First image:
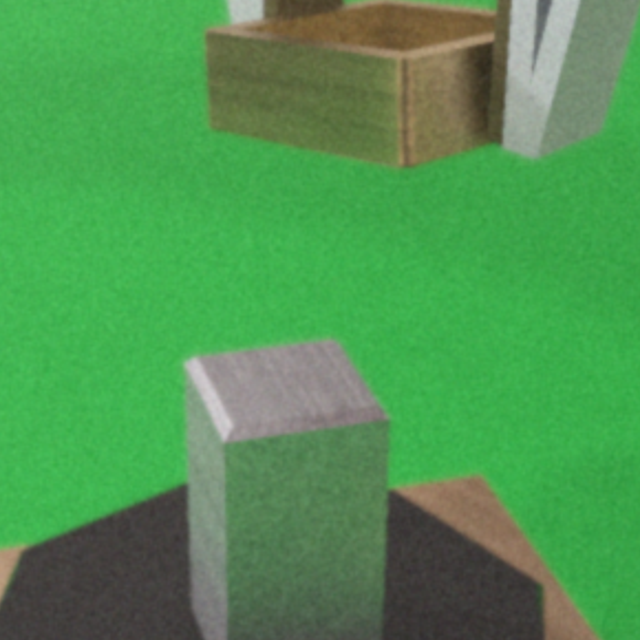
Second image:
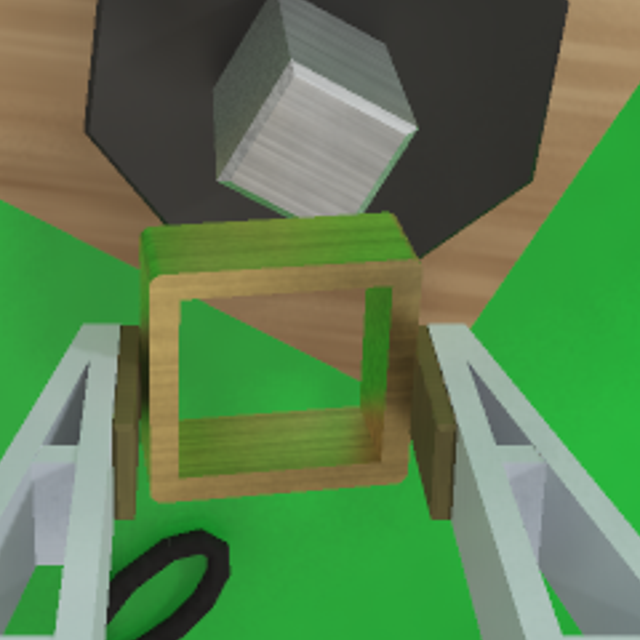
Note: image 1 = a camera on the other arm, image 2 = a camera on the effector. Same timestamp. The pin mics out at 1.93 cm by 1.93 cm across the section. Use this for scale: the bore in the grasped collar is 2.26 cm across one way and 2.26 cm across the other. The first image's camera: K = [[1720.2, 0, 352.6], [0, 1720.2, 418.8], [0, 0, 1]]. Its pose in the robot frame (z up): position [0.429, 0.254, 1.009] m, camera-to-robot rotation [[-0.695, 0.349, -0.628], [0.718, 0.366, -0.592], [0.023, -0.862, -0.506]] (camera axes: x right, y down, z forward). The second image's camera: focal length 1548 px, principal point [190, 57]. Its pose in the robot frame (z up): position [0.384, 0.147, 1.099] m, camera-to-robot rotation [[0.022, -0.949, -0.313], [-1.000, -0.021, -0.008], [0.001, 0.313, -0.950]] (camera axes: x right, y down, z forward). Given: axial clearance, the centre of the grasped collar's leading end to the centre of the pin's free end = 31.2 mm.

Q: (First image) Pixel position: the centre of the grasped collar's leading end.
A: [394, 124]
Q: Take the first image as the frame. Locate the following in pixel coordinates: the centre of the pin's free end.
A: [284, 380]
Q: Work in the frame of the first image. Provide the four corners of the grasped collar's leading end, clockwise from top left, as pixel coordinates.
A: [203, 129], [383, 88], [583, 120], [407, 170]
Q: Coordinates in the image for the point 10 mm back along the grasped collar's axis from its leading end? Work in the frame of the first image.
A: [393, 30]
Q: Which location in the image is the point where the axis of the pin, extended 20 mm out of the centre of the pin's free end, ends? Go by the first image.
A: [285, 221]
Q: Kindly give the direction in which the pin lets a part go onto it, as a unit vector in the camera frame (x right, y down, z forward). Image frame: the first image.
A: [-0.02, 0.86, 0.51]
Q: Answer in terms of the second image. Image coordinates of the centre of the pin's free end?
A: [317, 158]
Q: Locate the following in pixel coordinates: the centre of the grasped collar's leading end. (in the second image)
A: [266, 330]
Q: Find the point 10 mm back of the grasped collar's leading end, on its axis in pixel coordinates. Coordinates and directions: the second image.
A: [282, 381]
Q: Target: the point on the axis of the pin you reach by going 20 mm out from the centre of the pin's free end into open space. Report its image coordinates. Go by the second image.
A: [331, 221]
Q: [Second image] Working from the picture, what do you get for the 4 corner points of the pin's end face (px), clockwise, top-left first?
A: [294, 75], [406, 135], [339, 238], [229, 181]
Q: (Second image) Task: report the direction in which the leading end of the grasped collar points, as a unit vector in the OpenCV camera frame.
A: [-0.13, -0.39, 0.91]
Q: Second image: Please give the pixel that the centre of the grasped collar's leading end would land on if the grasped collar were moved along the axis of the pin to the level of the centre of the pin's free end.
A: [255, 216]
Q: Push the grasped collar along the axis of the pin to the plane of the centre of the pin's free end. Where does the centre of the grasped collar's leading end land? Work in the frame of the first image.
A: [384, 379]
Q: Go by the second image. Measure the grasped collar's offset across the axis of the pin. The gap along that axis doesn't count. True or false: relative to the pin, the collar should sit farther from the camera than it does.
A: False
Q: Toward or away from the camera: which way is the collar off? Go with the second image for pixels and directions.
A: Away from the camera
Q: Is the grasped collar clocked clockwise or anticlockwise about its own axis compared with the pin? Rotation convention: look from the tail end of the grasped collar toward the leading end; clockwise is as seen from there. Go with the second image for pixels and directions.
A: Anticlockwise
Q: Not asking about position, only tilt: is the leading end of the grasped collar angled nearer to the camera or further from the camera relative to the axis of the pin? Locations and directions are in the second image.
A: Nearer
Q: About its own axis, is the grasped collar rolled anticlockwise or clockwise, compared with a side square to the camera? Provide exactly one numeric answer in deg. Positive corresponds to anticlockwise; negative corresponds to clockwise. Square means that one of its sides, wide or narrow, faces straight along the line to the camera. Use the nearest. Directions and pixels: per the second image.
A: -17
